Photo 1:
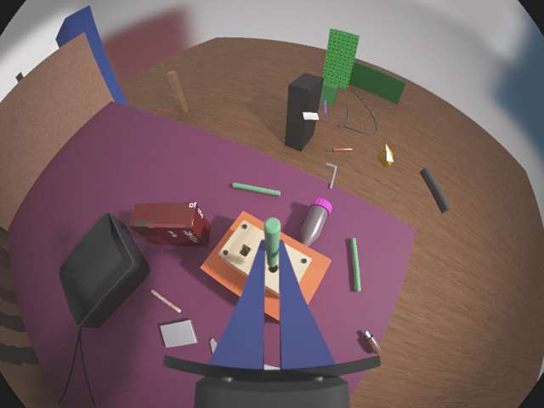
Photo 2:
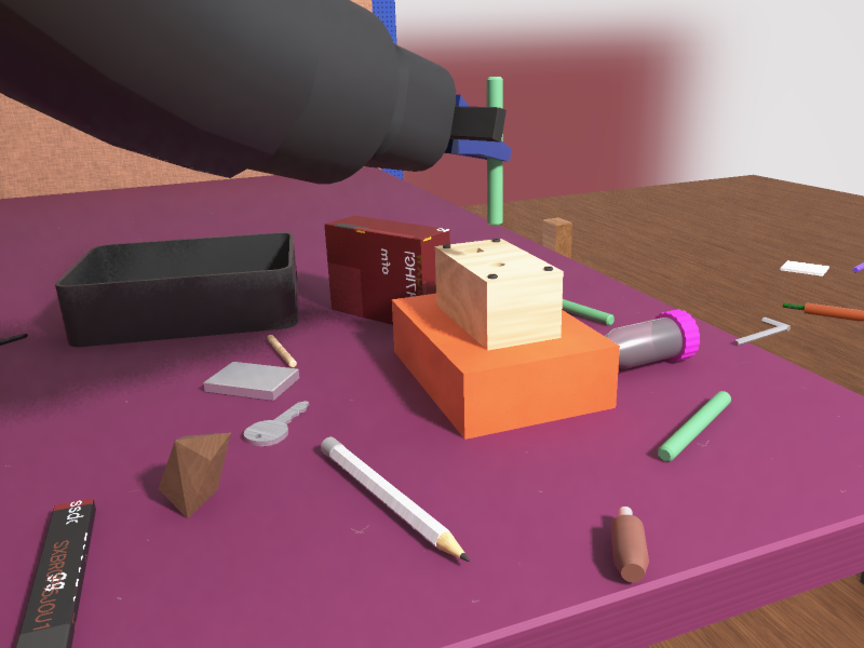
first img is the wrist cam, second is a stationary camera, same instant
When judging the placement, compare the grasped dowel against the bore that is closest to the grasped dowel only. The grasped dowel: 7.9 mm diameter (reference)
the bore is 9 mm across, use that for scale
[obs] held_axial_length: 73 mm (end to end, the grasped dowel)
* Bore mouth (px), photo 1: (272, 267)
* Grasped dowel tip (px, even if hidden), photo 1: (272, 262)
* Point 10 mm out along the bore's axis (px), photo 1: (272, 265)
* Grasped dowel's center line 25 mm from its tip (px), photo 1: (272, 253)
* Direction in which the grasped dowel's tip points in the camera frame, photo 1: [0.00, 0.50, 0.86]
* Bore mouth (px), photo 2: (496, 264)
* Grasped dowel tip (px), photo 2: (494, 224)
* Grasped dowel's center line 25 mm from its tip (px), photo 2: (494, 176)
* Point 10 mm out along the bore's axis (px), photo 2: (496, 246)
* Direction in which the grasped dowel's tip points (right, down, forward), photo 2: [0.03, 0.93, 0.35]
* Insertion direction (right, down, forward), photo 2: [0.03, 0.93, 0.35]
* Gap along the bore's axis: 21.4 mm
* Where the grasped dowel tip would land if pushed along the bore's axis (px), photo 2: (494, 264)
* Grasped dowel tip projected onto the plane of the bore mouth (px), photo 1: (272, 267)
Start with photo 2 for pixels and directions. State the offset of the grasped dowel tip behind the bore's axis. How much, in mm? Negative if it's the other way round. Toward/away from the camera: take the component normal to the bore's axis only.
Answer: 0.3
